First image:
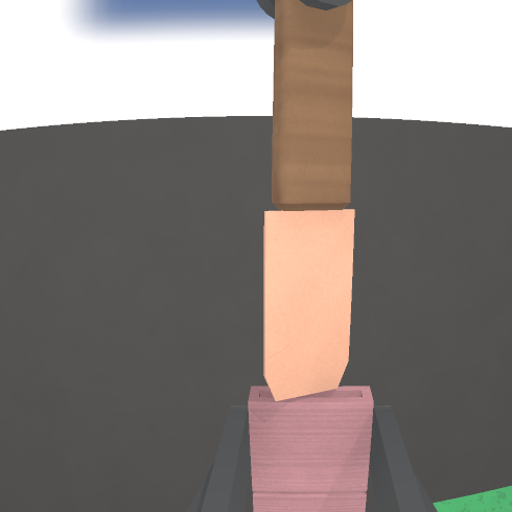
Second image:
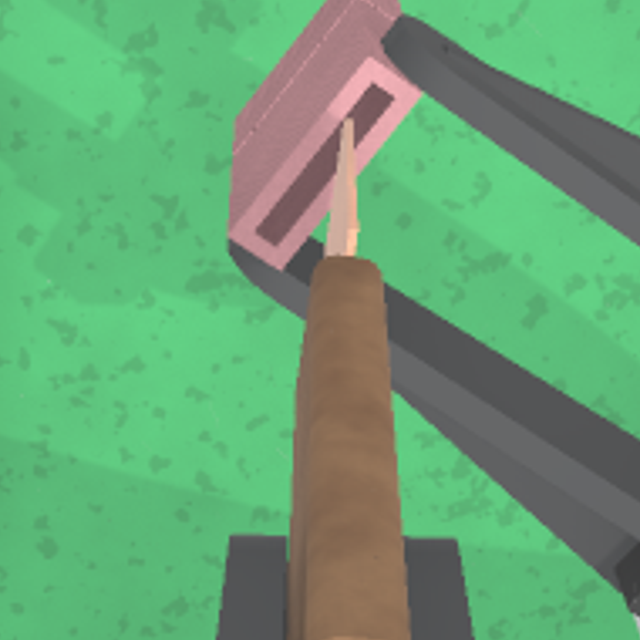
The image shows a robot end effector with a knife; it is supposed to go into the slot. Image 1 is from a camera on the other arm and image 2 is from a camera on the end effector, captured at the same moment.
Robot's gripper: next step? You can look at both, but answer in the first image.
Tilt the knife's rear end 3° to the near side, pivoting on its tip. Roll it 29° clockwise, as seen from its rear end. Move the knife 3.1 mm to the far side. Then guide it straight in.
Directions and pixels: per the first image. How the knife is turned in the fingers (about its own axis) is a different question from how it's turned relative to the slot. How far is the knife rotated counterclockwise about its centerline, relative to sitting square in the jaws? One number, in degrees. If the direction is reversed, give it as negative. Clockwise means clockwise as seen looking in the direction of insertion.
-7
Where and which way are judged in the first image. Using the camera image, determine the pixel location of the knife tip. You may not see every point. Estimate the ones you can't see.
(307, 394)
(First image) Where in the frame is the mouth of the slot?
(310, 394)
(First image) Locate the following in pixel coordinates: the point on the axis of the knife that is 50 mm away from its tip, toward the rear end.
(311, 214)
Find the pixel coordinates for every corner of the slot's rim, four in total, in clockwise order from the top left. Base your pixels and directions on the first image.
(259, 390), (361, 390), (362, 397), (258, 397)
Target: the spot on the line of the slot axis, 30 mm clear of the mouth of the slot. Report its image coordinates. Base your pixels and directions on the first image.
(311, 293)
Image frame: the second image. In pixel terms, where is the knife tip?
(336, 186)
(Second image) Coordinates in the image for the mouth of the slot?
(323, 166)
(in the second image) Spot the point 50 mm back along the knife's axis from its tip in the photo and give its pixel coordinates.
(338, 327)
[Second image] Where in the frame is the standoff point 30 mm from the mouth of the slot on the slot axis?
(329, 249)
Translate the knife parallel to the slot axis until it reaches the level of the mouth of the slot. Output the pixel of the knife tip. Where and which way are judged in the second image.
(335, 183)
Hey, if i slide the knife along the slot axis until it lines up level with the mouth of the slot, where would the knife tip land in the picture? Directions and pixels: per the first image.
(306, 399)
